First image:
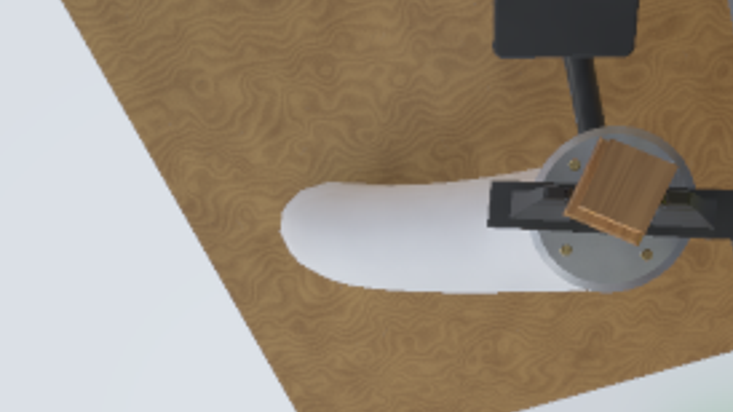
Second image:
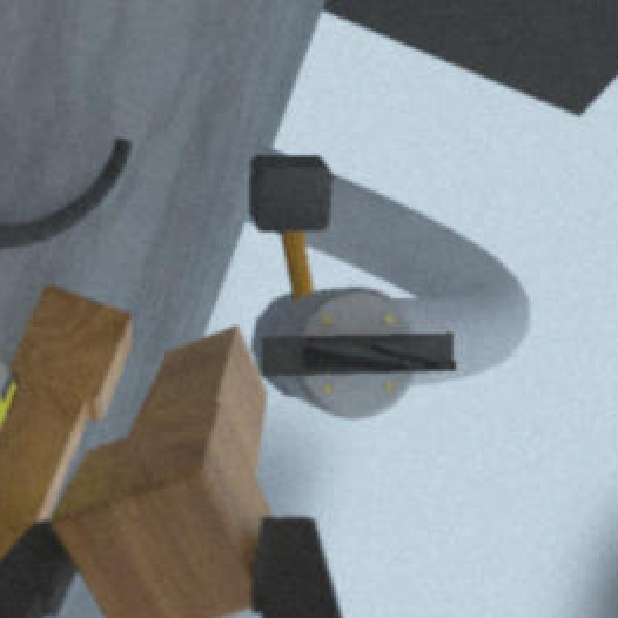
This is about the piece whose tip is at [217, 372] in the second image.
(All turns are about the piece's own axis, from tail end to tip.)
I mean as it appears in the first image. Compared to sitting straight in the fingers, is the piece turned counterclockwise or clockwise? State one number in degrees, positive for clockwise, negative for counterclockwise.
20
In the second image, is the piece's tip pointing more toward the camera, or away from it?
away
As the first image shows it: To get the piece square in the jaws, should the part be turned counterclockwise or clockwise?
counterclockwise
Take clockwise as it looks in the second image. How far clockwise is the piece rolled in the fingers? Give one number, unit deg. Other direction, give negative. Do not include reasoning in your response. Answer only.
-20
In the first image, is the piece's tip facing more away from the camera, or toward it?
toward
